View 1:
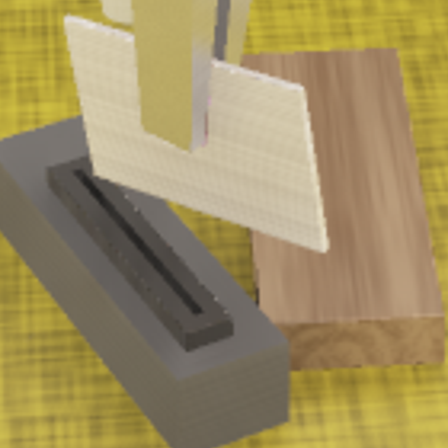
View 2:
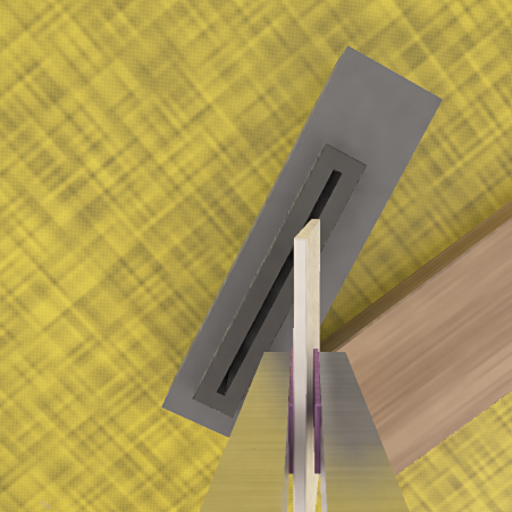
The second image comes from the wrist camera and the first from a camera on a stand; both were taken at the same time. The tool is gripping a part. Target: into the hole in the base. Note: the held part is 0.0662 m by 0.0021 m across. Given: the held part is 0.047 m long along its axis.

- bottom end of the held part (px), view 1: x=209, y=211
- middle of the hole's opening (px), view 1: x=135, y=239
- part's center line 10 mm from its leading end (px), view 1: x=203, y=178
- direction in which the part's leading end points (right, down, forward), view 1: [0.12, 0.84, 0.52]
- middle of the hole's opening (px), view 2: x=277, y=285
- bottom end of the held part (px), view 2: x=315, y=351
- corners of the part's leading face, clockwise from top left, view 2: x=311, y=222, x=320, y=222, x=318, y=473, x=310, y=473
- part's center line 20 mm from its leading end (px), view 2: x=310, y=378
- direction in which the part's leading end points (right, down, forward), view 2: [0.06, -0.11, 0.99]
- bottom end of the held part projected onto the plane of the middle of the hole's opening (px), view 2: x=312, y=340
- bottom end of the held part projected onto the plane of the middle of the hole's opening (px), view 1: x=210, y=240
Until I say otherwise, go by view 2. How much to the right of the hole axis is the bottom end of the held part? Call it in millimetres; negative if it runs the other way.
7.0
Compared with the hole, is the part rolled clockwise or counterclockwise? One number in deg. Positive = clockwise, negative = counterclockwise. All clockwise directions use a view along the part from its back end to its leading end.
-27.5
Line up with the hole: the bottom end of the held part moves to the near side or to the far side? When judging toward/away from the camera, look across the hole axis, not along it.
near side
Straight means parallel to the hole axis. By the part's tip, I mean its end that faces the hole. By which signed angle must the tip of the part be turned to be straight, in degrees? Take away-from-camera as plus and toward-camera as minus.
-3.7°
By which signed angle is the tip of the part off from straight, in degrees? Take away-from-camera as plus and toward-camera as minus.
+3.7°
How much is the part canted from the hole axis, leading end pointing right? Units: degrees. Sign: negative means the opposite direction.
6.9
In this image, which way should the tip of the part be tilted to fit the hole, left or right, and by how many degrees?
Left, 6.9 degrees
